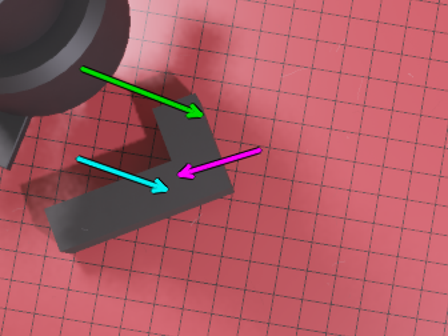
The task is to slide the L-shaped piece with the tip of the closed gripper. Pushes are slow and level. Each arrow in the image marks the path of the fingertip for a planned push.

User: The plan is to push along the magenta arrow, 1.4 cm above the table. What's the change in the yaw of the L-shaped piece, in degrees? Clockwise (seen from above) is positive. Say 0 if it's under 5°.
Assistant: 0
